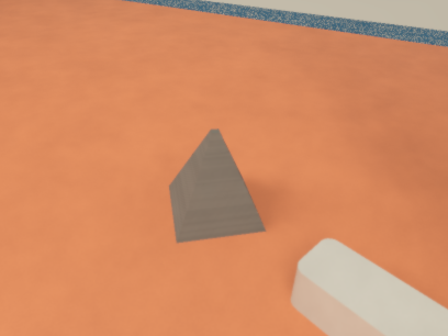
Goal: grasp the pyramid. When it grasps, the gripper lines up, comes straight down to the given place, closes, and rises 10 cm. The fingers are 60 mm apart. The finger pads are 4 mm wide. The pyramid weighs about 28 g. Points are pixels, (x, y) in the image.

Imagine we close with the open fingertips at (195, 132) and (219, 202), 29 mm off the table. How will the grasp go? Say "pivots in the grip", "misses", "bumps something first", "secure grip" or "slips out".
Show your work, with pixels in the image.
Way in: clear.
The fingers overlap it by 17 mm from their tips.
Width at the pads: 18 mm
Once gripped, the pads press on it about 25° from head-on.
Weight: about 28 g
Center of mass: (214, 188), 4 mm horizontally from the middle of where it's gripped
The pads can hold that.
Answer: secure grip
